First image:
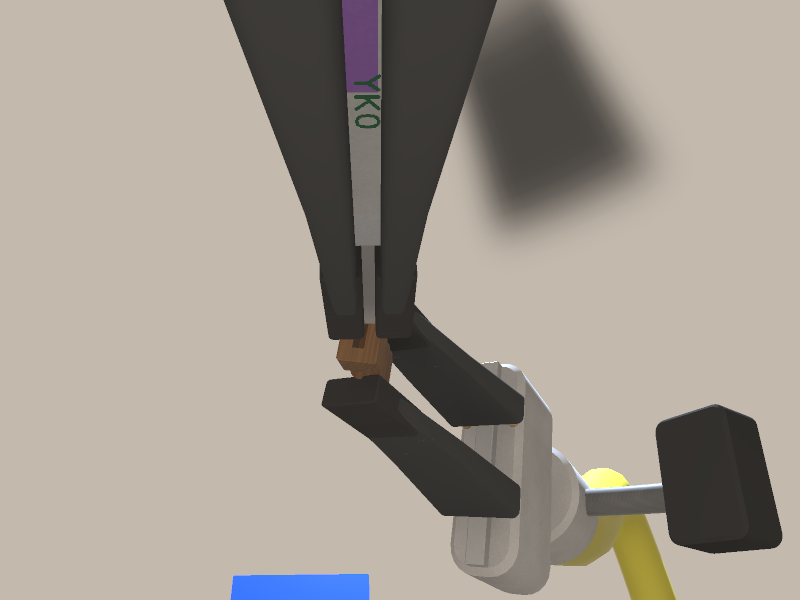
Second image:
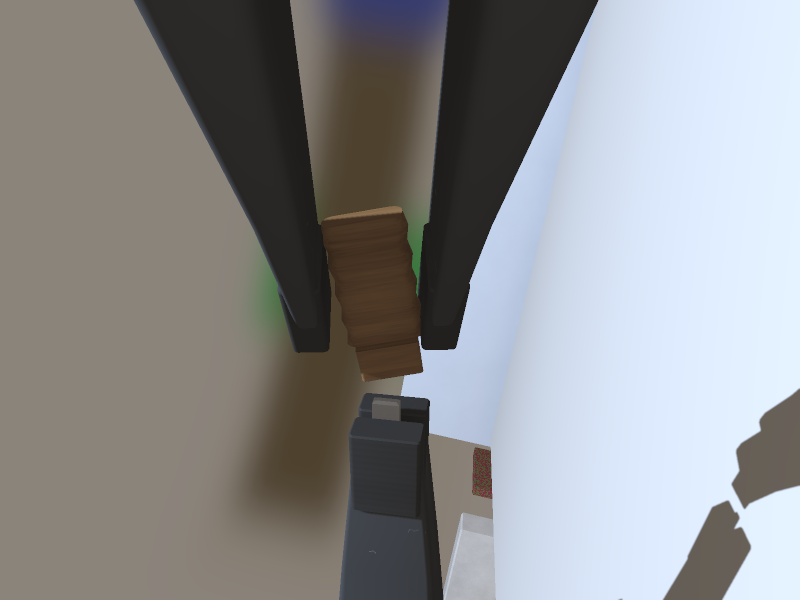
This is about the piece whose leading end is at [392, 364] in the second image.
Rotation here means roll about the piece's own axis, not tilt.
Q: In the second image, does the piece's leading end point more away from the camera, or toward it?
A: away
